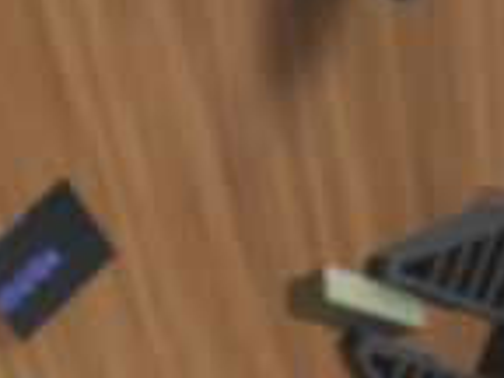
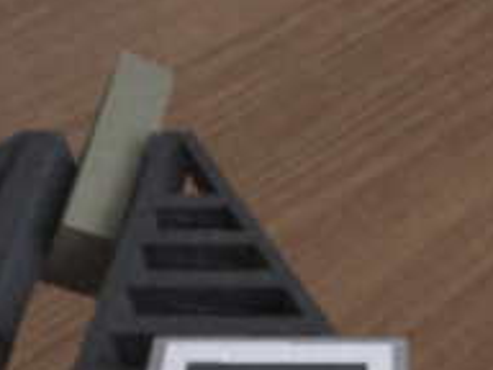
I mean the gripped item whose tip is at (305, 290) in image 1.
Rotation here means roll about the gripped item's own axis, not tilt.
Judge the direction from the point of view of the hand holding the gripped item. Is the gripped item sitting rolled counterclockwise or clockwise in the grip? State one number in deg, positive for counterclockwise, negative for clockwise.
-30
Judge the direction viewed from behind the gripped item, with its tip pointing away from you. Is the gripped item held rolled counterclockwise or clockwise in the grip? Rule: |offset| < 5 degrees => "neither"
Clockwise
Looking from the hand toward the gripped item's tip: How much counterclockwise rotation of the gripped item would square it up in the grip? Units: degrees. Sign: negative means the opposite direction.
30
